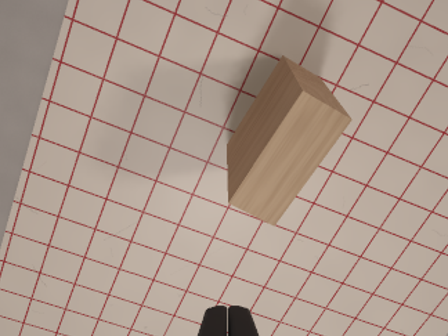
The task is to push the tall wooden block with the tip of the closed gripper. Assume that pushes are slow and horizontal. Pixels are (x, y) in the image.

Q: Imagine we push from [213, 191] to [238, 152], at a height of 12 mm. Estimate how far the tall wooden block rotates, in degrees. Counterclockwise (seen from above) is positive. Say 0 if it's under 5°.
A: 0
